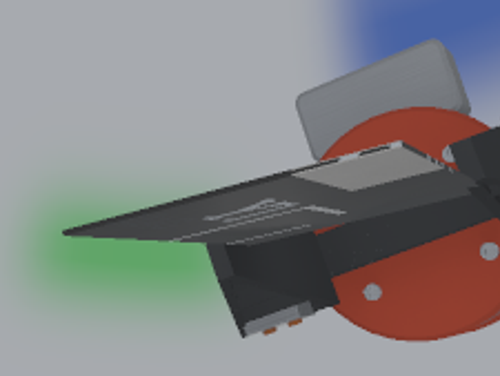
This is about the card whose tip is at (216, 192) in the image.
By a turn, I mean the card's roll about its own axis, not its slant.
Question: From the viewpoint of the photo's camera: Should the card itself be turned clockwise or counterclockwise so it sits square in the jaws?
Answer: Counterclockwise
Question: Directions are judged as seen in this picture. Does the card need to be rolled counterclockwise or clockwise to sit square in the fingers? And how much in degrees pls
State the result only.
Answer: Counterclockwise, 8 degrees
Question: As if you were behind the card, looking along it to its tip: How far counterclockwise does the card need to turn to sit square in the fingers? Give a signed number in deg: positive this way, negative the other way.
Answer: -8
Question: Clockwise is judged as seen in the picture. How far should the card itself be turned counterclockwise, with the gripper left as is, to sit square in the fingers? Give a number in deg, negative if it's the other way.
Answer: 8
